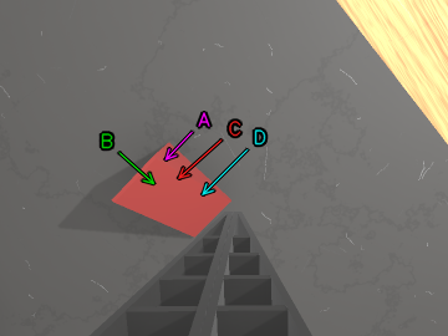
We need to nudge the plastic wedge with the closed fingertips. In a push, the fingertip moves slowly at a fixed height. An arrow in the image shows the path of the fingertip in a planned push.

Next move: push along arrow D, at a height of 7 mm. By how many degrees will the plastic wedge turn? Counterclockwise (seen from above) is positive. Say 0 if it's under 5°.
-20
